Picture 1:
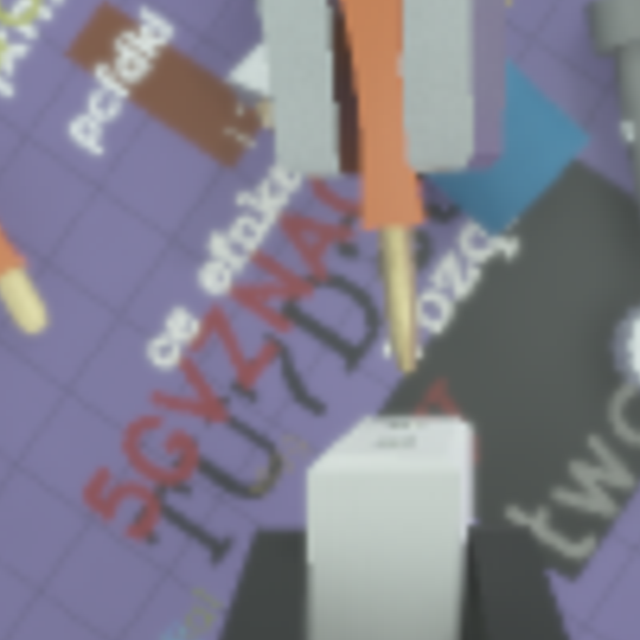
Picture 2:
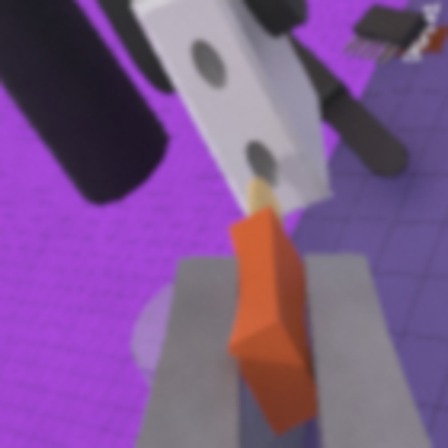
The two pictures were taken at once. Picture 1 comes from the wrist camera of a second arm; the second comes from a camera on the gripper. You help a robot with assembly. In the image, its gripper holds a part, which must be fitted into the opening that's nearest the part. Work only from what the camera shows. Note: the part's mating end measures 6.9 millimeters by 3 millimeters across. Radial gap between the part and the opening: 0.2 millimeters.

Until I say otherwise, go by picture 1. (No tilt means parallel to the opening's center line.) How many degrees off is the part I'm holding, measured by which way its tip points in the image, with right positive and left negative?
5°
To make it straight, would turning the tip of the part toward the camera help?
Yes
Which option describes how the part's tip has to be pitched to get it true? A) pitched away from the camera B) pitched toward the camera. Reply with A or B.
B
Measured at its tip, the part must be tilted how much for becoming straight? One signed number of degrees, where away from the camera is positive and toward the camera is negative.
-9°
